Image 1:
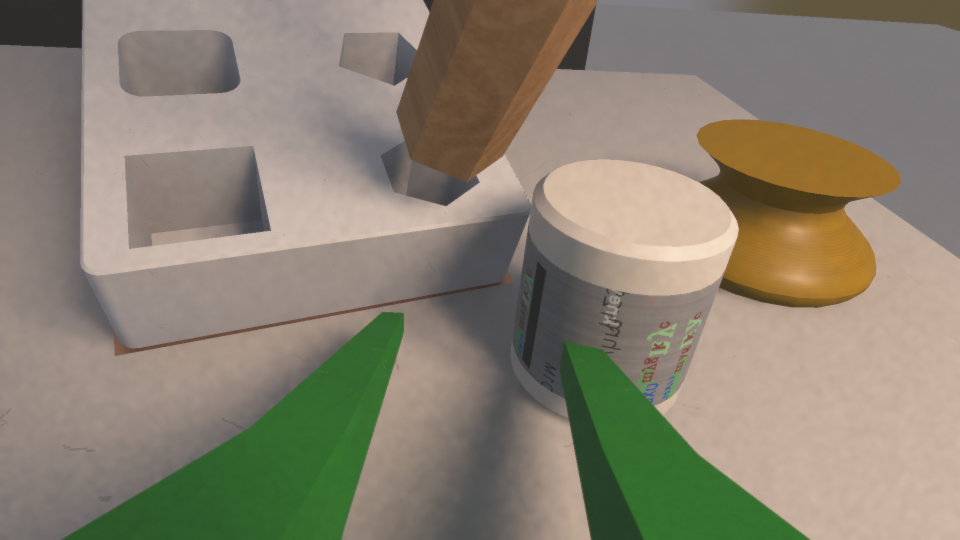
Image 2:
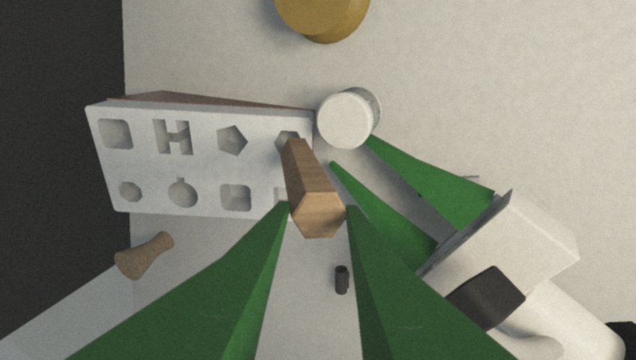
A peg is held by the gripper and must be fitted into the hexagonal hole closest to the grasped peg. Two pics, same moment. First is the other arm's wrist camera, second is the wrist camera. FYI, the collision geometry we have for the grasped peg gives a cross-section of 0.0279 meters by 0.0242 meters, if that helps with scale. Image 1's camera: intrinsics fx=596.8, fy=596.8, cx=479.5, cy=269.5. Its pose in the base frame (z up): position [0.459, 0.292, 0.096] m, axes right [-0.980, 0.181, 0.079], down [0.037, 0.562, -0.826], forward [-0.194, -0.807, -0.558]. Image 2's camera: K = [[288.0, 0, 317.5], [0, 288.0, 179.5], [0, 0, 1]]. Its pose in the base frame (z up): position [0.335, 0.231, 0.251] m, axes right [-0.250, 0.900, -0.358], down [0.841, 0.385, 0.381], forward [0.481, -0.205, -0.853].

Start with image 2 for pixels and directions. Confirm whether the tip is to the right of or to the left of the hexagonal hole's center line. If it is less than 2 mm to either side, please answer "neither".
right

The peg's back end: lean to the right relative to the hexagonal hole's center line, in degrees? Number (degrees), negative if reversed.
9

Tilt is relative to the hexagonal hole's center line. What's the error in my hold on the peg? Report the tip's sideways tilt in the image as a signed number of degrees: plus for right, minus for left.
-9°

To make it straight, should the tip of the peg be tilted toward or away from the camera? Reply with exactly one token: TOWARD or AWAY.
TOWARD

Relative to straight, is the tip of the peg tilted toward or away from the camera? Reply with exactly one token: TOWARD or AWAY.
AWAY
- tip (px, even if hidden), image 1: (449, 137)
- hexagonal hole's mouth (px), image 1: (430, 168)
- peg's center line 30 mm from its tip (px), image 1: (493, 43)
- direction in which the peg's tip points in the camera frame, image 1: [-0.34, 0.45, 0.83]
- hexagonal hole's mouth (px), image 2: (289, 144)
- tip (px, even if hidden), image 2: (296, 151)
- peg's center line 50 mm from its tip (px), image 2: (303, 170)
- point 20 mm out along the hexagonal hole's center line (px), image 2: (286, 151)
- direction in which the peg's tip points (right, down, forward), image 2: [-0.17, -0.35, 0.92]
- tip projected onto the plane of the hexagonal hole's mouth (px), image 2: (298, 145)
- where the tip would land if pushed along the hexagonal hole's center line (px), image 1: (437, 190)

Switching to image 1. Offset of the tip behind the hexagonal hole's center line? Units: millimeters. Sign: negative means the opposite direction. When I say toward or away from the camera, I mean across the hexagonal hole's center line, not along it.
-7.7

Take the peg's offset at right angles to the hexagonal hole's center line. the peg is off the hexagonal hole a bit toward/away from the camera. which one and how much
toward, 7.7 mm
